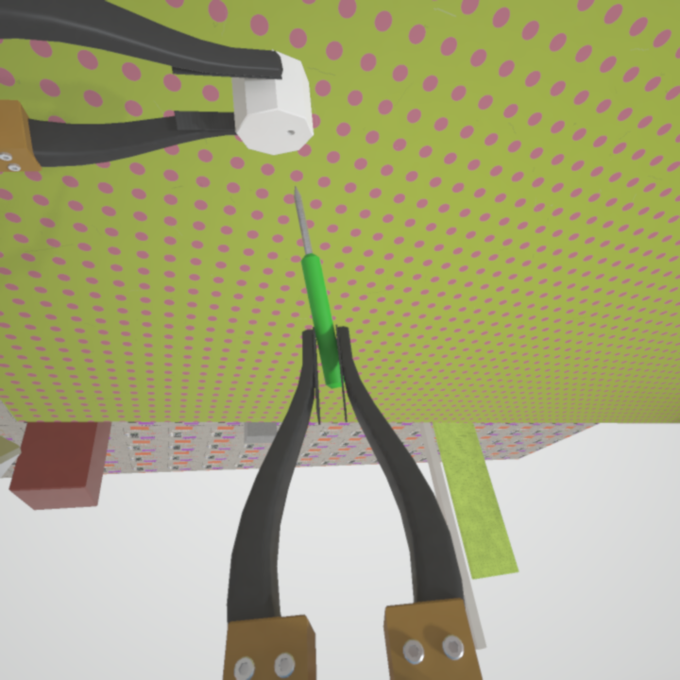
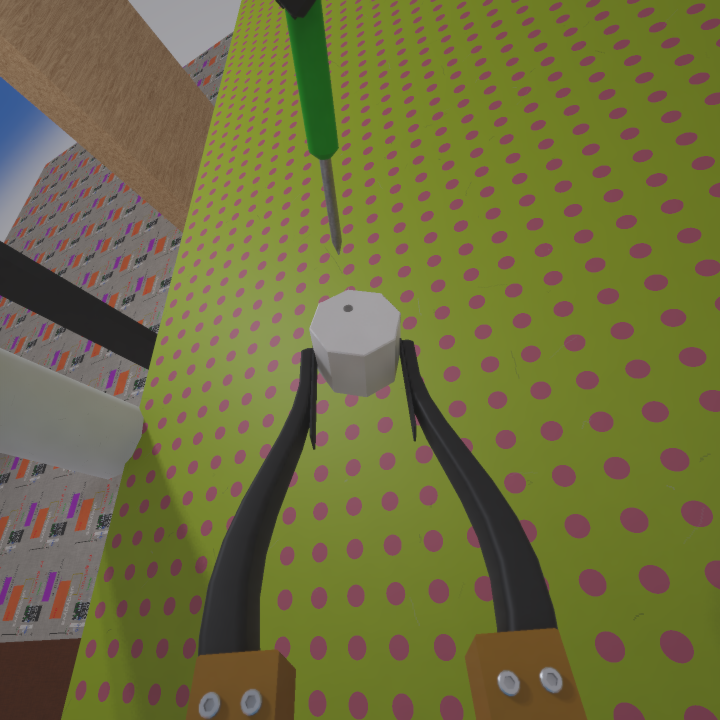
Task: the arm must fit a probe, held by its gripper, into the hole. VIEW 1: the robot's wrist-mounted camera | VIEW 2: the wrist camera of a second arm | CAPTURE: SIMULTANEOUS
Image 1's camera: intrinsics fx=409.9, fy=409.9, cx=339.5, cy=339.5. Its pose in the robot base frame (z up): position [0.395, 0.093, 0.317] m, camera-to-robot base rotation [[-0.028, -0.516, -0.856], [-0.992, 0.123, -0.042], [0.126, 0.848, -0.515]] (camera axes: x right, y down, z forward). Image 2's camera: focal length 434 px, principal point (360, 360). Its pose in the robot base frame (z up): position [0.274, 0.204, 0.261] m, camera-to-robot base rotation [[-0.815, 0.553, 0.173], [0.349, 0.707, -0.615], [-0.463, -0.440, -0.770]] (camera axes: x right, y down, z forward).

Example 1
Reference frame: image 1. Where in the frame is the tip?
(295, 186)

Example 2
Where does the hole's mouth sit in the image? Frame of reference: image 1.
(290, 132)

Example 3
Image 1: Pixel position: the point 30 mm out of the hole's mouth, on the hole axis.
(296, 201)

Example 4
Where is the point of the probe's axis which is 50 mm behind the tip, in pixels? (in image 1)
(319, 304)

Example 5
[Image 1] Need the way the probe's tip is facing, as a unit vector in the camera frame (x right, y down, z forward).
[-0.20, -0.98, 0.09]

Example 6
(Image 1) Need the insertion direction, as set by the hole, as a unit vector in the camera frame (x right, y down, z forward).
[-0.09, -0.99, 0.09]

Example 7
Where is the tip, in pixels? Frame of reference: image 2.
(338, 254)

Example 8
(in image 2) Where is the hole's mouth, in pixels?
(348, 308)

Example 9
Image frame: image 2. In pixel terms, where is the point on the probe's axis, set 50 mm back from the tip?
(311, 64)

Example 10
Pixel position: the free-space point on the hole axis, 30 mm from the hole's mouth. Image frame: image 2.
(340, 237)

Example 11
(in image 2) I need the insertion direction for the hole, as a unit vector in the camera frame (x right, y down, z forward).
[0.05, 0.61, 0.79]

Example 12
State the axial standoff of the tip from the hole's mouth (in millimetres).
23.9 mm

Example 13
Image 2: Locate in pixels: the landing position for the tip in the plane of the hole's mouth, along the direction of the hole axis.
(344, 309)

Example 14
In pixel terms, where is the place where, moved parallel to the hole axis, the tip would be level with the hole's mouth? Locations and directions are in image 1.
(290, 131)

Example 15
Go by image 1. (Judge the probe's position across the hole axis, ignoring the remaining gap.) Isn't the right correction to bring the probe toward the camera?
No
